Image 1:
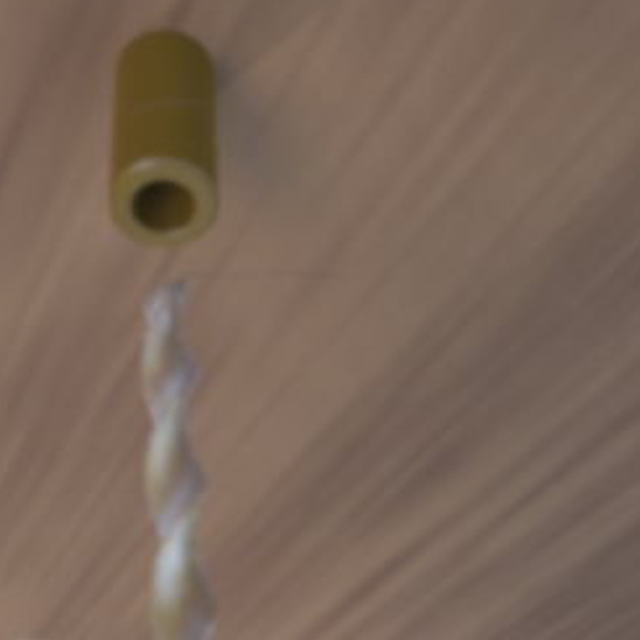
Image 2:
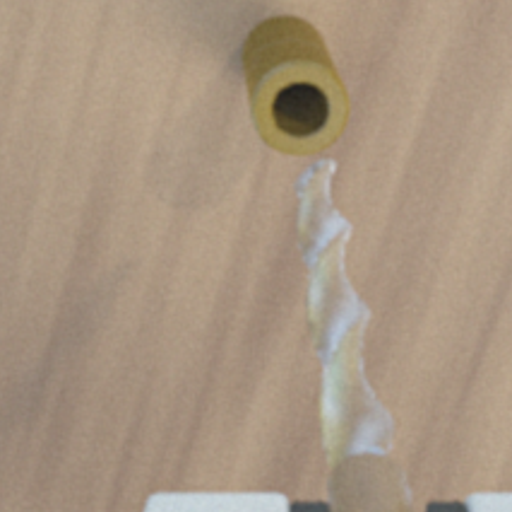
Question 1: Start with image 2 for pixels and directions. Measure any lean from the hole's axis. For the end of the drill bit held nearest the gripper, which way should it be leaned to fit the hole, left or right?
right
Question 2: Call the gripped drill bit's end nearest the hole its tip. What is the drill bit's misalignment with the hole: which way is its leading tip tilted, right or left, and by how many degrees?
Right, 3.2 degrees
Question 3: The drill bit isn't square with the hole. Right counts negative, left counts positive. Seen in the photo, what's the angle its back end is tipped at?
3.2°
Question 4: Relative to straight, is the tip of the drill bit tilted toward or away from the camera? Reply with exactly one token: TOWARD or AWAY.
TOWARD
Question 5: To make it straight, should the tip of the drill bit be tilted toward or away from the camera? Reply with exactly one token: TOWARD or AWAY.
AWAY
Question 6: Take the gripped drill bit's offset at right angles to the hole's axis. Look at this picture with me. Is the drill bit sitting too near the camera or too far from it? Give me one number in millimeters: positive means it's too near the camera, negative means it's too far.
-1.5 mm
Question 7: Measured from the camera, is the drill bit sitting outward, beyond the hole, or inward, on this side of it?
Outward
